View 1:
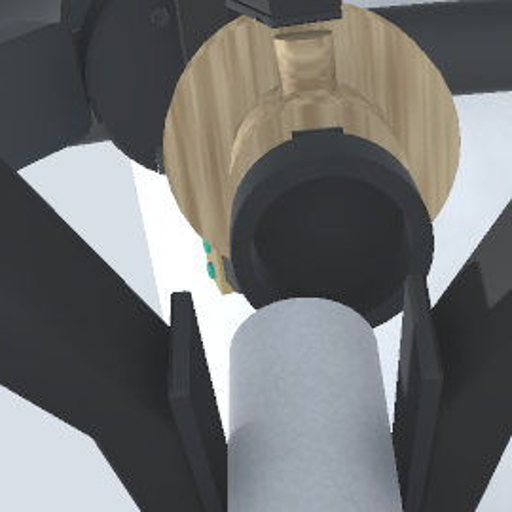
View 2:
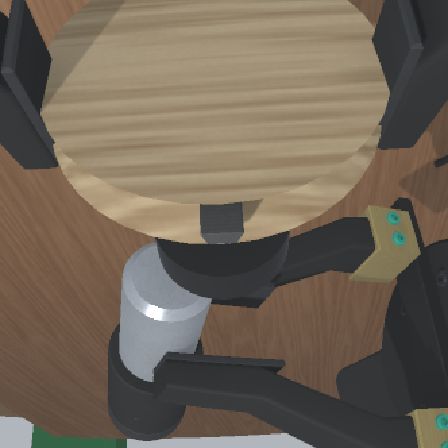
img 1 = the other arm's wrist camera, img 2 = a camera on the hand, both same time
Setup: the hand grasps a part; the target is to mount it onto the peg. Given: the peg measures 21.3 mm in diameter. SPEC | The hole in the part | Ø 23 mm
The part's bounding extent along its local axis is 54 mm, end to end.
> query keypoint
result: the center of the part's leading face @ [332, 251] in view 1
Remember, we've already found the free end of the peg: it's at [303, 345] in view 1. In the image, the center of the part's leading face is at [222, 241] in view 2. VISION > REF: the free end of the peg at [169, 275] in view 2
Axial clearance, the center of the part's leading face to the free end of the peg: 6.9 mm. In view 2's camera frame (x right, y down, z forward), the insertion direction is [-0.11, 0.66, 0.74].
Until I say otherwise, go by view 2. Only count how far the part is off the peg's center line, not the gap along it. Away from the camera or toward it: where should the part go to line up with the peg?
Toward it

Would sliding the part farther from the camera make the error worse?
Yes

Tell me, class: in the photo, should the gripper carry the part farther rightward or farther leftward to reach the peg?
It should carry it farther leftward.
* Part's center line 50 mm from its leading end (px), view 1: [311, 142]
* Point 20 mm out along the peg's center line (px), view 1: [296, 262]
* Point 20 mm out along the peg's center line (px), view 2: [178, 226]
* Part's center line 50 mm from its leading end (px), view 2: [213, 75]
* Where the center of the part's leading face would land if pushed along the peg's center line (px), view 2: [218, 257]
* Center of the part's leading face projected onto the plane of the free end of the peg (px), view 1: [336, 281]

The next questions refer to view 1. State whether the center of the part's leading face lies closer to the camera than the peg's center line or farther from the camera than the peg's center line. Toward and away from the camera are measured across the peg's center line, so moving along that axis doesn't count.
Closer

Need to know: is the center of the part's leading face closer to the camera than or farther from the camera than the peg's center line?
Closer
